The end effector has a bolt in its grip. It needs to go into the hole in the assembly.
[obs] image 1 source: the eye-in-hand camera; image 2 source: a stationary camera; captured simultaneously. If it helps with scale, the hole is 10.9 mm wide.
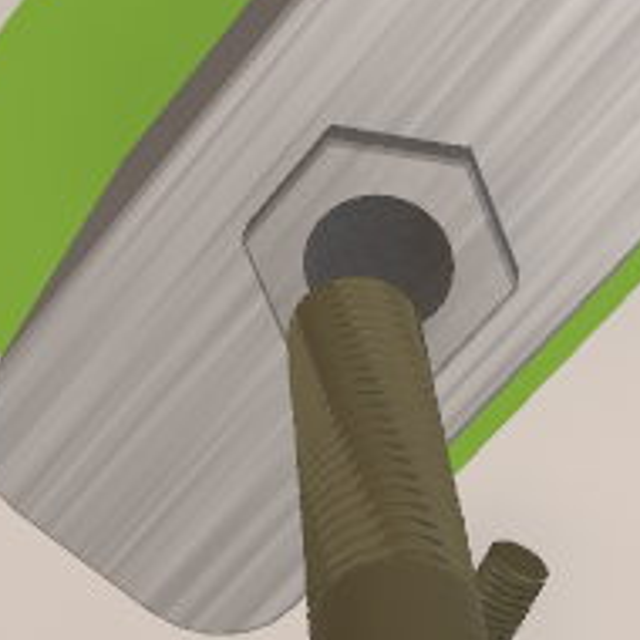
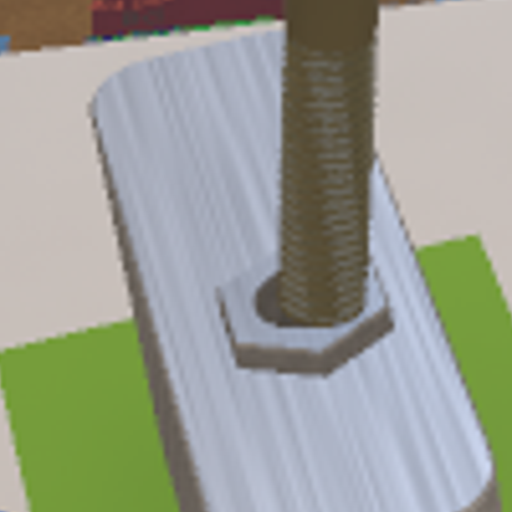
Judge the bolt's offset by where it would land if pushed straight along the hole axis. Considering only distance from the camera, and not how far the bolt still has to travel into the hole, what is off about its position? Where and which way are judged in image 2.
It is too close to the camera
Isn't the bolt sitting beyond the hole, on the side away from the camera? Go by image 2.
No
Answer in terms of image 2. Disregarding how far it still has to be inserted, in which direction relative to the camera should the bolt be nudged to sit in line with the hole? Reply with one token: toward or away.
away
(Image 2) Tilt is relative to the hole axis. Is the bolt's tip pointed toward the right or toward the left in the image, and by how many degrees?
Toward the left, 9°
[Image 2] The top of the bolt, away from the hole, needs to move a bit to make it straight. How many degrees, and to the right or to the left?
9° to the left
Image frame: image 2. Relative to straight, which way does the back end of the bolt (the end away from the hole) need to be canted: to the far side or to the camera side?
Camera side
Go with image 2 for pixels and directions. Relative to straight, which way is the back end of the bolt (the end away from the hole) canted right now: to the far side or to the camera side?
Far side
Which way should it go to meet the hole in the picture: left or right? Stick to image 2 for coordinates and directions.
Left
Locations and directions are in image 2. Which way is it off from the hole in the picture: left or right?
Right
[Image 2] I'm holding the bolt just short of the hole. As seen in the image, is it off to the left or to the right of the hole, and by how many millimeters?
To the right, 2 mm
